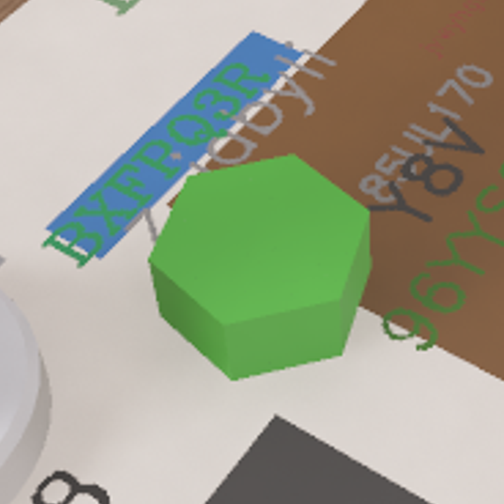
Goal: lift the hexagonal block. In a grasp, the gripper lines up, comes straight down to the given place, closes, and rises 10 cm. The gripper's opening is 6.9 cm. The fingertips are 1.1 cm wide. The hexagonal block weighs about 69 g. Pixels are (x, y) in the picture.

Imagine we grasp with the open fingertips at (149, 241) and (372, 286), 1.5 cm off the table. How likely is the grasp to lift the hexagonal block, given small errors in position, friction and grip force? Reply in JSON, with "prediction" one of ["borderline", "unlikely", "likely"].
{"prediction": "likely"}
